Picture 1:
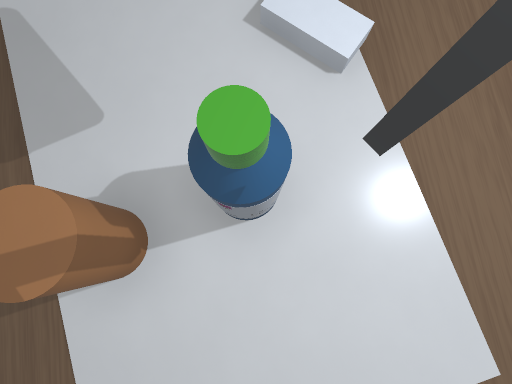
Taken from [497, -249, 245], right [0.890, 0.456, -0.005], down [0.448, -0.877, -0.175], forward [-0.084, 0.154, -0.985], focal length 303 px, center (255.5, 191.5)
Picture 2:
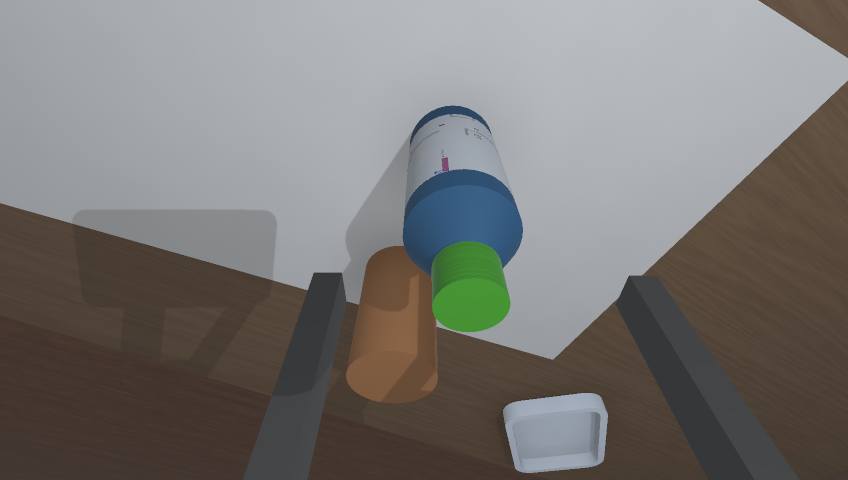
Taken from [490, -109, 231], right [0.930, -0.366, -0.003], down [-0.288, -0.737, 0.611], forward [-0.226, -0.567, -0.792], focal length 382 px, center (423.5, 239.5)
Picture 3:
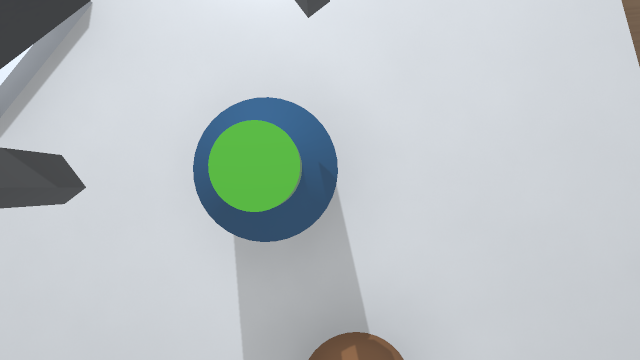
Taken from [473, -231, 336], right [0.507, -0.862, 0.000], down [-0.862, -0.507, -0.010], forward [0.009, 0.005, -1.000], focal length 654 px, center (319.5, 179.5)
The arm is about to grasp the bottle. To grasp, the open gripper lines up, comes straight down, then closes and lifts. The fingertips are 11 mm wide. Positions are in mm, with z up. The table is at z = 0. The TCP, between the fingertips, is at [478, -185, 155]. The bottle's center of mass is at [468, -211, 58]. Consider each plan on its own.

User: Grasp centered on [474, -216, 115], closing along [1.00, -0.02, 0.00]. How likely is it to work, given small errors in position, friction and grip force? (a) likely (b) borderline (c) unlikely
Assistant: a

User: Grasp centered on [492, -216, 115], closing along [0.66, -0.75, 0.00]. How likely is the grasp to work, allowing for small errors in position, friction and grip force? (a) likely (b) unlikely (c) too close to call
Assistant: b

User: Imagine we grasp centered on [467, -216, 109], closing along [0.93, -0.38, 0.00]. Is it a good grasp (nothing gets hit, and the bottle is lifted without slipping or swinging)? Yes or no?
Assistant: Yes

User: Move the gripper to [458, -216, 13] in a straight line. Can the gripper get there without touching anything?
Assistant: No

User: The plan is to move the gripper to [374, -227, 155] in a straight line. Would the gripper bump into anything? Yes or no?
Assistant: No

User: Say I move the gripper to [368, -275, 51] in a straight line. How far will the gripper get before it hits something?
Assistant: About 154 mm
